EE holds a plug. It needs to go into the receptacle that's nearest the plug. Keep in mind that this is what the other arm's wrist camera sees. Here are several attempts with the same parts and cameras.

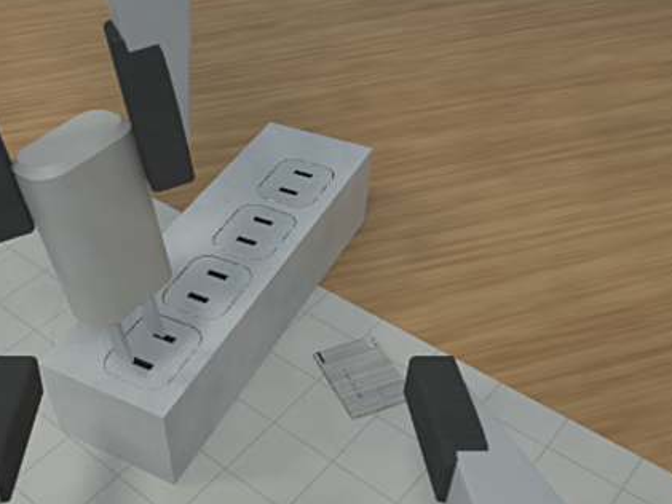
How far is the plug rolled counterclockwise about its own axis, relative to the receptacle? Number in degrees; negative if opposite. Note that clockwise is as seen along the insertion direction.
-12.9
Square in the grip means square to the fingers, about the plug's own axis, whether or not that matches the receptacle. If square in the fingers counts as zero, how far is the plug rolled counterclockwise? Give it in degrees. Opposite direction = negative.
29.9
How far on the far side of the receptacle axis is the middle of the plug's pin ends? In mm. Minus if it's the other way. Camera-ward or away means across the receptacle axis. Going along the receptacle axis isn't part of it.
-8.8
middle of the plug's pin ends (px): (141, 346)
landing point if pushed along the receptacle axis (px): (146, 372)

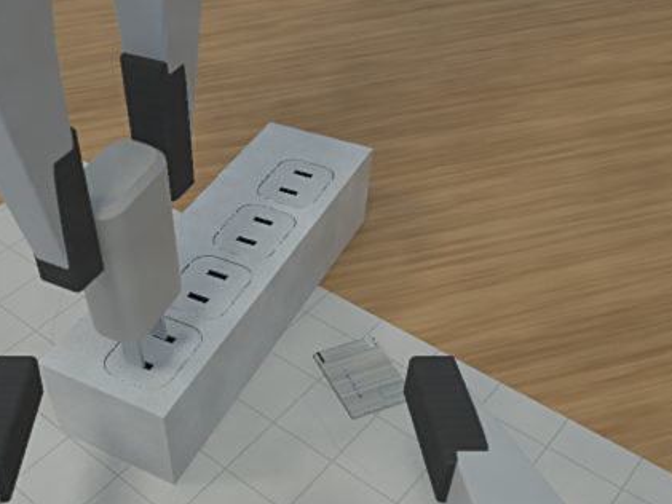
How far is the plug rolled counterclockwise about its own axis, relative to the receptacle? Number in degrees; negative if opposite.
0.0
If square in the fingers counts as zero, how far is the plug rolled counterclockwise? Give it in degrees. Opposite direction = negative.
0.1
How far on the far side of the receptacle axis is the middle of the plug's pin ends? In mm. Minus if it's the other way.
-1.1
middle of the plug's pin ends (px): (146, 349)
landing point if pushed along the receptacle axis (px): (147, 353)

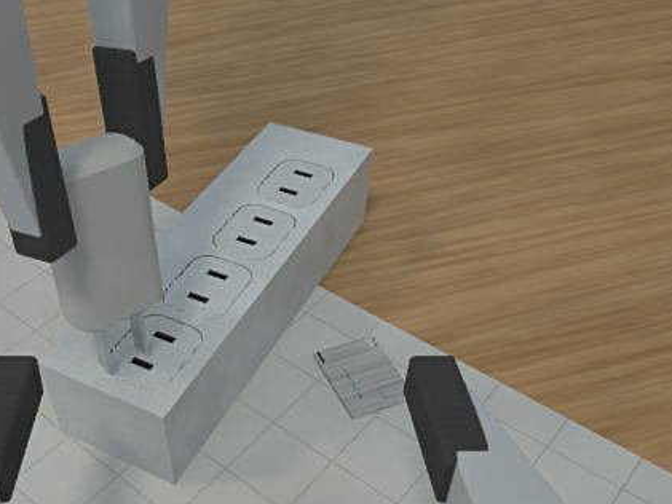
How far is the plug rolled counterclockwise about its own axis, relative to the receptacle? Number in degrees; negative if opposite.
-22.7
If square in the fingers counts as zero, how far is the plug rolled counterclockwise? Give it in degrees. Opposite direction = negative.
-22.7
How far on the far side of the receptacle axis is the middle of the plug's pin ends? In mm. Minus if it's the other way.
-2.6
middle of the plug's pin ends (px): (124, 359)
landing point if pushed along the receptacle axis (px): (125, 361)

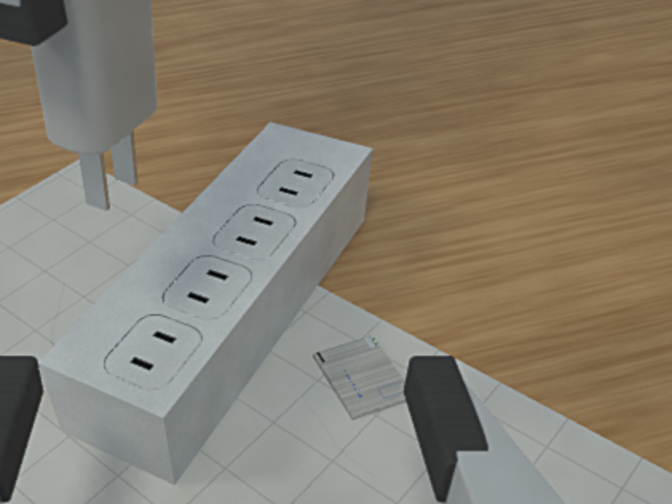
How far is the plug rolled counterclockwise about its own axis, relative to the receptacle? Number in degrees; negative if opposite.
1.2
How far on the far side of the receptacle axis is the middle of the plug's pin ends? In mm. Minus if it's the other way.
2.9
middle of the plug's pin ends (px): (112, 194)
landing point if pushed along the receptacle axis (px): (140, 345)

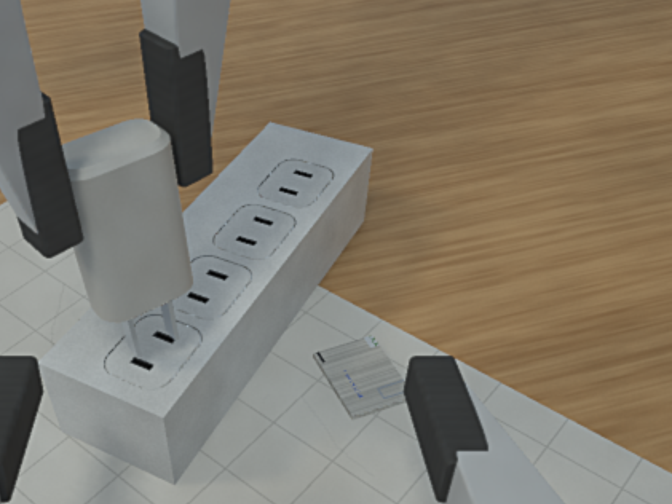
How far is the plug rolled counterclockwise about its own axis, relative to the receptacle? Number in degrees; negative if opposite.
-29.0
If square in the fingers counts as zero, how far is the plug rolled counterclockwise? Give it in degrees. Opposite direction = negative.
-9.4
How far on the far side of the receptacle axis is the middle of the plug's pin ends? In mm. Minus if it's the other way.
-3.8
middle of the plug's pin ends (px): (154, 343)
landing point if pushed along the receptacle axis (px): (156, 358)

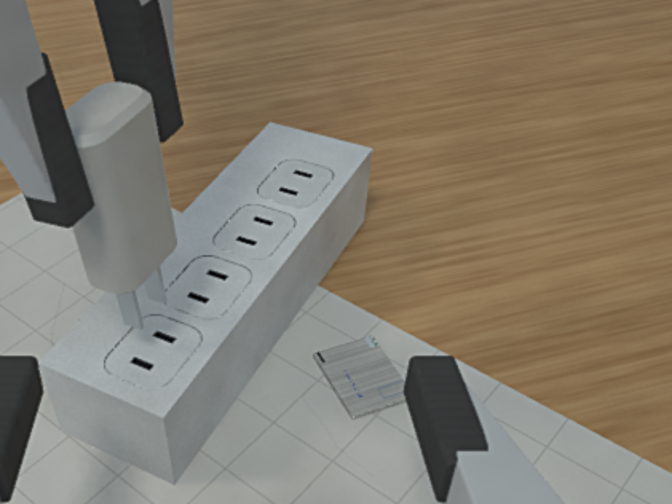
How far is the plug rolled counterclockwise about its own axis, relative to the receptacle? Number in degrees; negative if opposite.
0.0
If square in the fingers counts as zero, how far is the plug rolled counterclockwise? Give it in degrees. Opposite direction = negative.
0.0
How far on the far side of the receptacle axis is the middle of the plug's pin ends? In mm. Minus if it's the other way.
4.9
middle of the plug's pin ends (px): (146, 313)
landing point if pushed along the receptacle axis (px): (150, 339)

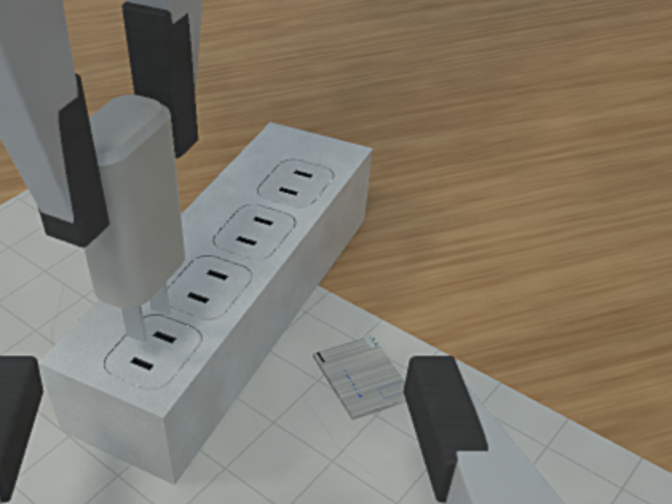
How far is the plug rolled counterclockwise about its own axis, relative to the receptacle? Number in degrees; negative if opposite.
0.0
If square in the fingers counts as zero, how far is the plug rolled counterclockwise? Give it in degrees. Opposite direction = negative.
0.0
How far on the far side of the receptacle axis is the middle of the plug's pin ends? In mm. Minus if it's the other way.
0.0
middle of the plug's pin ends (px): (149, 324)
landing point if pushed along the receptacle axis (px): (153, 350)

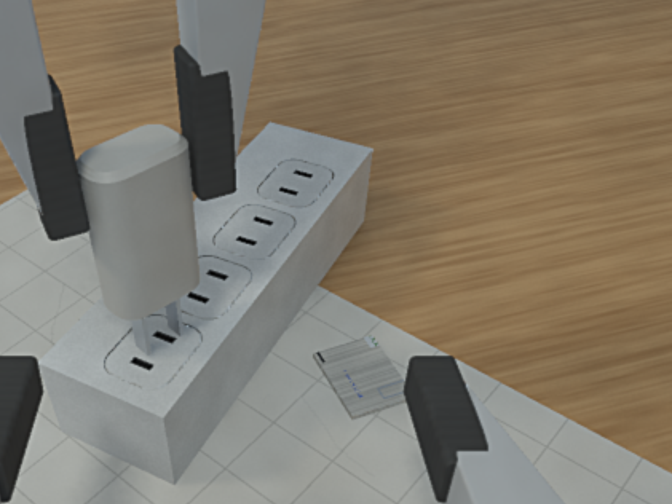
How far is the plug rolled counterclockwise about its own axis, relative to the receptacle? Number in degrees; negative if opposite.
-19.6
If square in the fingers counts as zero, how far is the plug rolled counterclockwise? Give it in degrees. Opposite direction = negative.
18.2
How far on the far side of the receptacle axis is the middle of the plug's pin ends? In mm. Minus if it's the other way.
3.1
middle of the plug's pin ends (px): (160, 340)
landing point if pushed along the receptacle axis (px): (160, 342)
